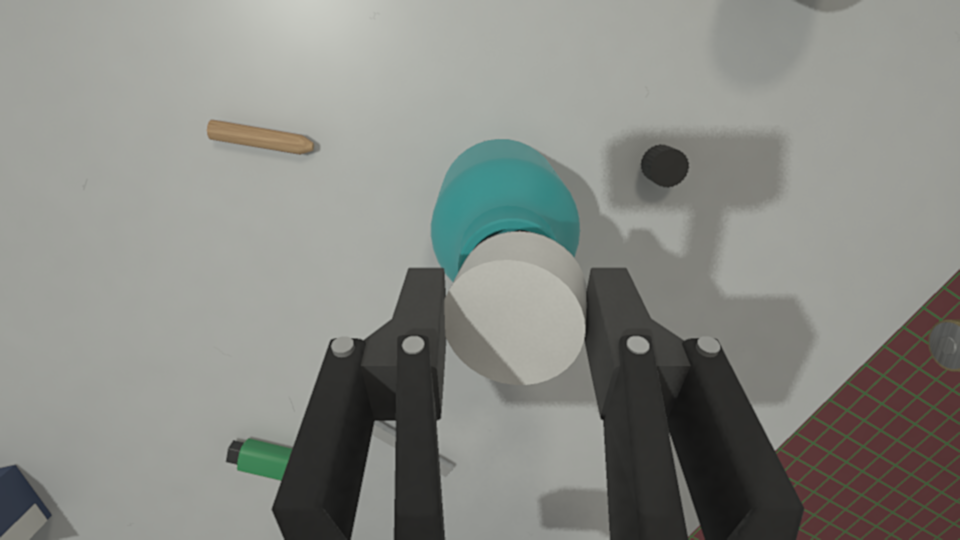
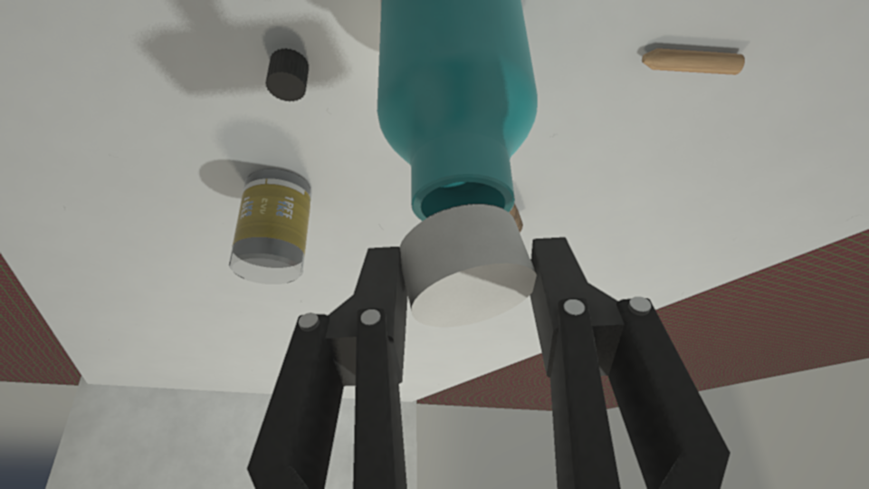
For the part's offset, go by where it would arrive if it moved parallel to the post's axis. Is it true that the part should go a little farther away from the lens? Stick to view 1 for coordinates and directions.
No
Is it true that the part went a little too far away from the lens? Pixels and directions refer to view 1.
Yes
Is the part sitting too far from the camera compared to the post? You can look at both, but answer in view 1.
Yes
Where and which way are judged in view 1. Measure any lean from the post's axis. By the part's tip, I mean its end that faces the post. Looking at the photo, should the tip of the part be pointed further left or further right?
It should be pointed further left.
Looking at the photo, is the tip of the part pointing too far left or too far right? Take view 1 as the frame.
It's pointing too far right.
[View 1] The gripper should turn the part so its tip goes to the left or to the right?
So the tip goes to the left.
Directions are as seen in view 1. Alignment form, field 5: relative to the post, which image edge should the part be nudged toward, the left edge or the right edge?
Left edge
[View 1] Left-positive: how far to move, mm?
2 mm
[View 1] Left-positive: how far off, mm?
-2 mm
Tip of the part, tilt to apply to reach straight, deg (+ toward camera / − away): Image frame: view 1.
-2°
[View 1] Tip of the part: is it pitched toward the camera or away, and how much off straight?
Toward, 2°
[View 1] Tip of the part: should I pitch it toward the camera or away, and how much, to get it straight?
Away, 2°
